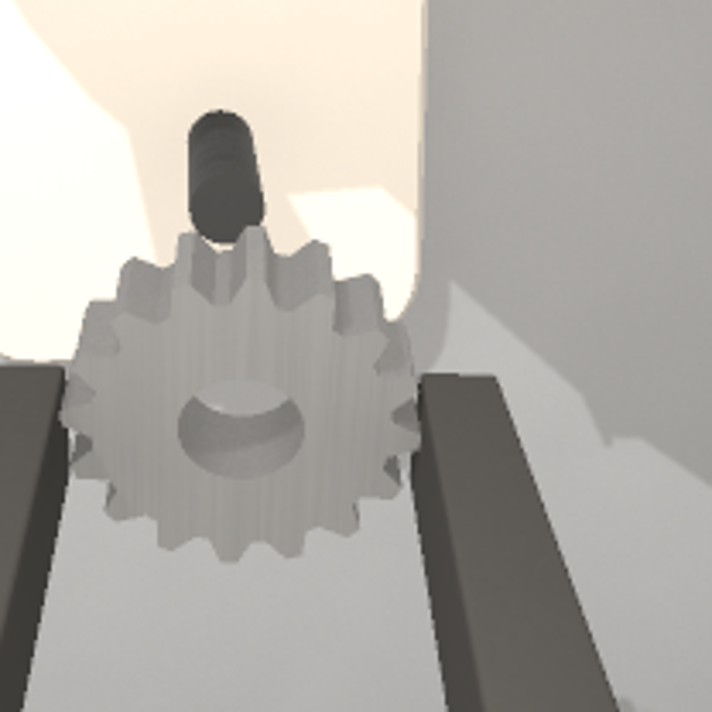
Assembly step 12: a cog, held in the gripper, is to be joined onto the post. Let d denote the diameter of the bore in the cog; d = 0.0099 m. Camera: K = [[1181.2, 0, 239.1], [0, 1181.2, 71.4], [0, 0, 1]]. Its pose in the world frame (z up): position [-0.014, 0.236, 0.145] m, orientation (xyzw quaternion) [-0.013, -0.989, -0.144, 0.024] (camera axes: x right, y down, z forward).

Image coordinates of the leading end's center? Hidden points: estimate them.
x=242, y=369
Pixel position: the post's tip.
x=227, y=209
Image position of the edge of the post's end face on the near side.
x=223, y=174
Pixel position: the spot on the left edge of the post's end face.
x=189, y=213
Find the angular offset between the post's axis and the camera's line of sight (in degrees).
23°
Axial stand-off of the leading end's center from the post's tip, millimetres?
29.4 mm
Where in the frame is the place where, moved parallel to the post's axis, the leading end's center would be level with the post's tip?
x=227, y=224
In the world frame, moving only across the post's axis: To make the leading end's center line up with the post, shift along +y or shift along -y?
-y
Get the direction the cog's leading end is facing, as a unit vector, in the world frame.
[-0.07, -0.14, -0.99]
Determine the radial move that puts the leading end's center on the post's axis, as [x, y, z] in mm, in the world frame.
[0.0, -1.8, 0.0]
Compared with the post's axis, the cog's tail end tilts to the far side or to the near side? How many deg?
far side, 8°
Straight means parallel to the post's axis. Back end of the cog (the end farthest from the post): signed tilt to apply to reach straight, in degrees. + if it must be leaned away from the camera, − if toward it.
-8°
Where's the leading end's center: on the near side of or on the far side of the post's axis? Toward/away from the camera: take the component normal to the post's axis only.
far side
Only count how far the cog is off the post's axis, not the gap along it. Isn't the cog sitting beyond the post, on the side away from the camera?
Yes
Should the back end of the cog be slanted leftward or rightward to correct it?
It should be slanted rightward.
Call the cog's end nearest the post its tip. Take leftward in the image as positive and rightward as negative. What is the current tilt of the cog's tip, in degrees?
-4°
